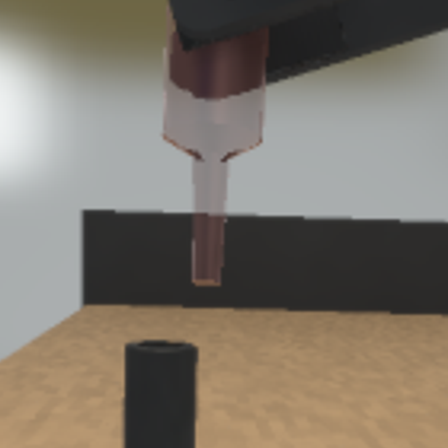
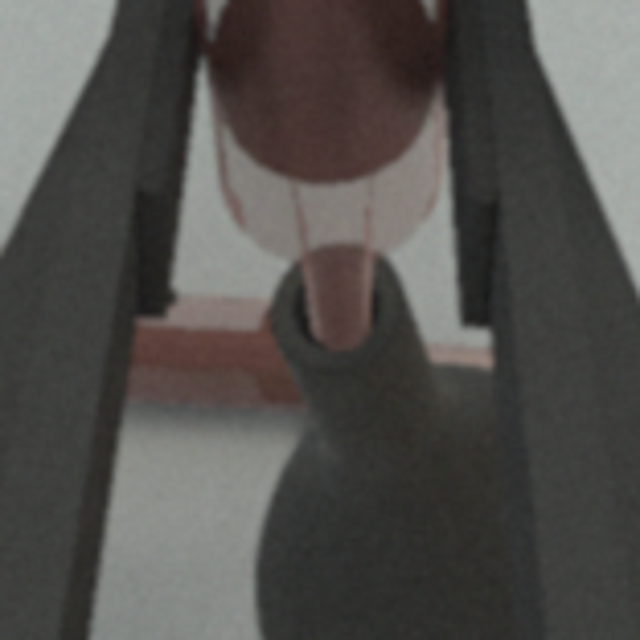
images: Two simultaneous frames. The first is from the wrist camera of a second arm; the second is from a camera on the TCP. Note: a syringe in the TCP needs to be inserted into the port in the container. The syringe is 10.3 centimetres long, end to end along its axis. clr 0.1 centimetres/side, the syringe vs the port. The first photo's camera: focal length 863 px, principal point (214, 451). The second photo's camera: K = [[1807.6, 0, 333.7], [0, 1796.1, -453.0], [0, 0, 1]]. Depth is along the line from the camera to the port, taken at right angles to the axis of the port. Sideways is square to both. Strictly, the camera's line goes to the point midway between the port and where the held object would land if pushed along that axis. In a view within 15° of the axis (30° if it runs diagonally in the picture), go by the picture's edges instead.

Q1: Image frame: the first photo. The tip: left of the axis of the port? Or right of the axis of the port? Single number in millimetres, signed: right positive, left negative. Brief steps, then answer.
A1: Tip at (206, 283), port at (161, 344)
Gap along the axis ≈ 9.8 mm
Pushed straight in, it lands at (204, 344)
Its miss has a component of 43.2 px right
Scale that way ≈ 6.25 px/mm
Offset = 43.2 / 6.25 = 6.9 mm
Final answer: 6.9

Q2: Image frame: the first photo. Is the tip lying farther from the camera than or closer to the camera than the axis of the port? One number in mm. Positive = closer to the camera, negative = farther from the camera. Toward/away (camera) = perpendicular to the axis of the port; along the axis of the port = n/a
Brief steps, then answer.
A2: The first photo: tip at (206, 283), port at (161, 344)
The second photo: tip at (340, 322), port at (336, 304)
Let g be the gap along the axis, d the offset away from the first photo's camera, and s the offset to the right in the first photo
s ≈ 6.9 mm
In the first photo it looks 10.0 mm out along the axis: 0.99 g + 0.13 d = 10.0
In the second photo it looks -0.2 mm across the axis (right is positive): 0.96 d - 0.28 s = -0.2
Solving: g = 9.9 mm, d = 1.8 mm
Final answer: -1.8

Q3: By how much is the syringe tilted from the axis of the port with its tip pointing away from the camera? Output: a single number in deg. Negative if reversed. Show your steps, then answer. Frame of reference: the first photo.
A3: If it were straight, the syringe would be seen about 87° from end-on
It's seen about 97° from end-on
Its top leans 97 - 87 = 10° farther from the camera, so its tip points closer to the camera
Final answer: -10
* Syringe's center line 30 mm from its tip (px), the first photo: (214, 90)
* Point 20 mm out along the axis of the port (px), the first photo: (163, 215)
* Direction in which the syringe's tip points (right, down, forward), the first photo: [-0.04, 1.00, 0.07]
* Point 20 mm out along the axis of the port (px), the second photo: (282, 177)
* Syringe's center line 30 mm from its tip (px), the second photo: (327, 101)
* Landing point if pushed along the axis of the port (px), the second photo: (365, 380)

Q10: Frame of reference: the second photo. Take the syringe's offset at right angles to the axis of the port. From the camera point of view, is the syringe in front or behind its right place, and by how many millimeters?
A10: In front, 7.2 mm

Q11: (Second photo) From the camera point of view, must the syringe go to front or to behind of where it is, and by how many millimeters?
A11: To behind, 7.2 mm
